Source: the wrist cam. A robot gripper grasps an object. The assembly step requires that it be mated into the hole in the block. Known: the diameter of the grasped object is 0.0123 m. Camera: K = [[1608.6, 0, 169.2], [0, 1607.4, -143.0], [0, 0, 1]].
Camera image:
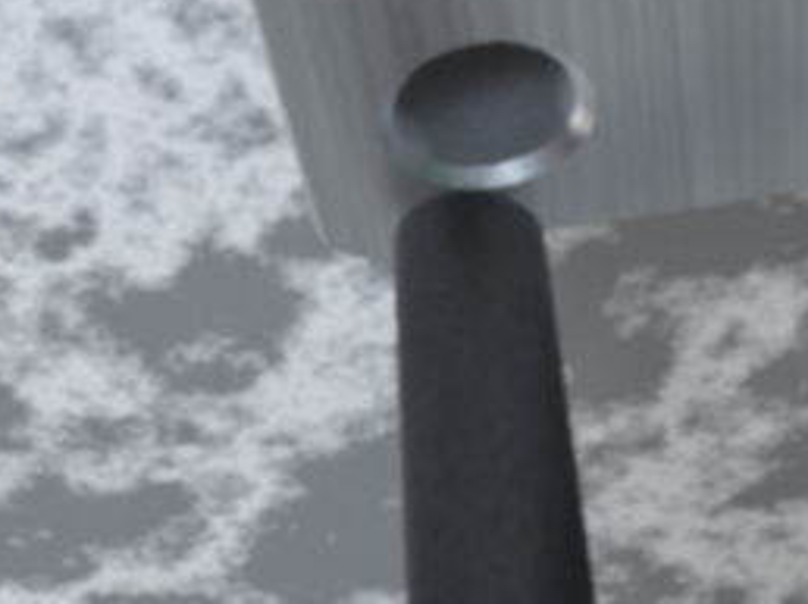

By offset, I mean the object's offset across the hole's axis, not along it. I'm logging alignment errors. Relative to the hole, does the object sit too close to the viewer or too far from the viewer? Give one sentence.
It sits too far from the viewer.

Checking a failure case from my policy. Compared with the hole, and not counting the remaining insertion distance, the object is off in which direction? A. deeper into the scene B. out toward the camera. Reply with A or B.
A

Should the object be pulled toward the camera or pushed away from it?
pulled

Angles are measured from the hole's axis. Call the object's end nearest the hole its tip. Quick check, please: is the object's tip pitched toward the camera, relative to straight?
No

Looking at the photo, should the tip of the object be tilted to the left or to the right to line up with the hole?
To the left.

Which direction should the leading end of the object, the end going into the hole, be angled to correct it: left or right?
left

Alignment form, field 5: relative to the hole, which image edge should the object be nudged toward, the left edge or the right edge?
Right edge

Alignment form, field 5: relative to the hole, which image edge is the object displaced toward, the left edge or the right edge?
Left edge

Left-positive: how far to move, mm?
-3.4 mm
